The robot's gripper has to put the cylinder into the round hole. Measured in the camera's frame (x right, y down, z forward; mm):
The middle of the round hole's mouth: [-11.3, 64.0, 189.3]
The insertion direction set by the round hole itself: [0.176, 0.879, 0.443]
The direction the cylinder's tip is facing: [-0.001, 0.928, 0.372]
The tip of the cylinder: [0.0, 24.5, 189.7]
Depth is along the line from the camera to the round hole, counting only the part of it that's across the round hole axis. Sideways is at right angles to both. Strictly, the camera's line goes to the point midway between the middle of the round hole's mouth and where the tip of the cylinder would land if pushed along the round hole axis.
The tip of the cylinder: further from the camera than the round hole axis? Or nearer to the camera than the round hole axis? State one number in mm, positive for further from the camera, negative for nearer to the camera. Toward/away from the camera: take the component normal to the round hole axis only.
15
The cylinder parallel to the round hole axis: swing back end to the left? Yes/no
yes
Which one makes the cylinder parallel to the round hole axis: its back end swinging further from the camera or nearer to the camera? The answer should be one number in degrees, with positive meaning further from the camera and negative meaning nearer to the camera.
-3
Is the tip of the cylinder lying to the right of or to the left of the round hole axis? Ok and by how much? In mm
20 mm right
